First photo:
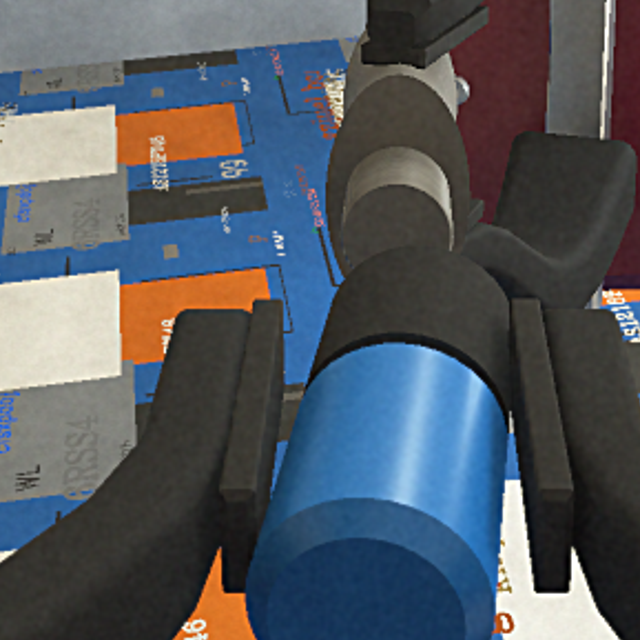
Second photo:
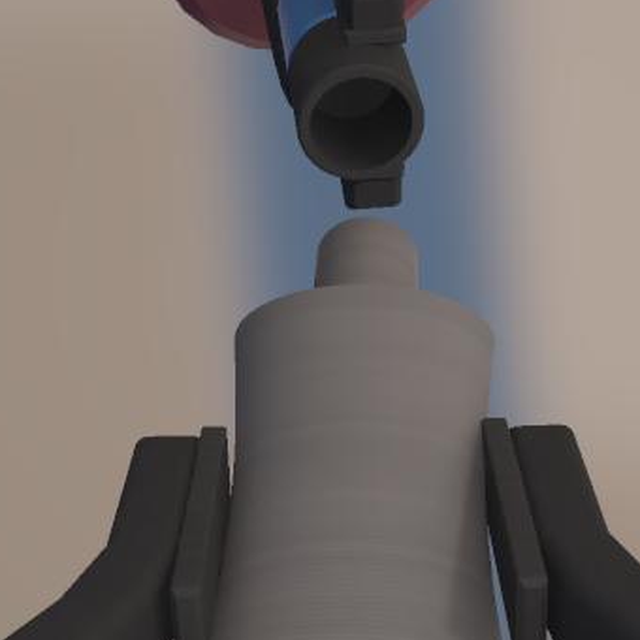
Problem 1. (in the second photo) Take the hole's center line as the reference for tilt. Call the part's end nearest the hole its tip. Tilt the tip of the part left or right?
Left
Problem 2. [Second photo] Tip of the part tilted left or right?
Right
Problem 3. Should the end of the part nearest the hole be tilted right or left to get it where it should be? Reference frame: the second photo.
left
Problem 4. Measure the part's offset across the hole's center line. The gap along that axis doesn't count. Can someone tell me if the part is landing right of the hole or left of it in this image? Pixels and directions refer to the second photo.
It's landing left of it.
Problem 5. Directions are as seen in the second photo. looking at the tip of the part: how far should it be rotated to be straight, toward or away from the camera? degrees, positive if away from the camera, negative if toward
+4°
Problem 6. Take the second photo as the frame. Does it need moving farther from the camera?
No.
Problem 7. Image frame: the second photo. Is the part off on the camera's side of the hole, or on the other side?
the other side
